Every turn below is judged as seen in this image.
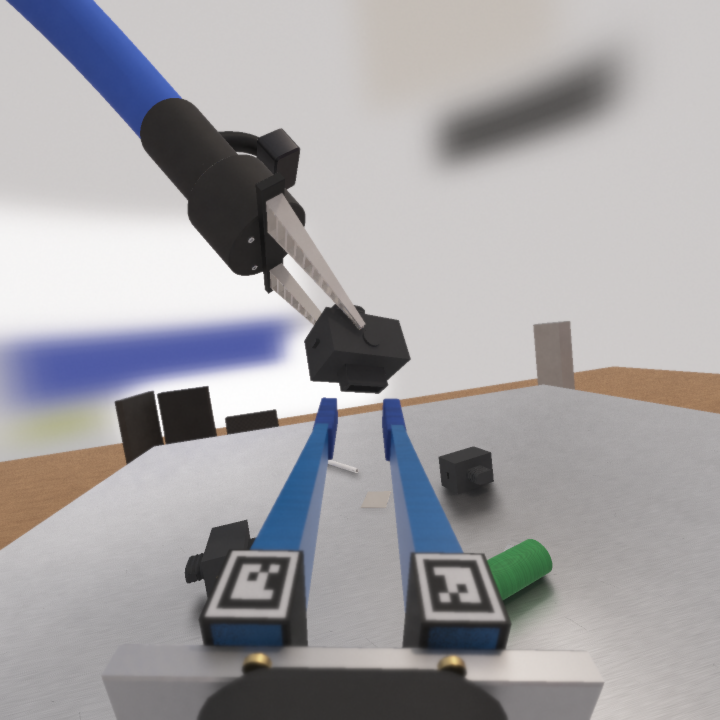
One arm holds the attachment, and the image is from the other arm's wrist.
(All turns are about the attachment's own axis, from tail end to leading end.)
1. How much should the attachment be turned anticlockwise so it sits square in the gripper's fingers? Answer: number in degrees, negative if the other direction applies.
19

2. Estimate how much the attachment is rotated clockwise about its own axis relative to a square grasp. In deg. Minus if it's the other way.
19
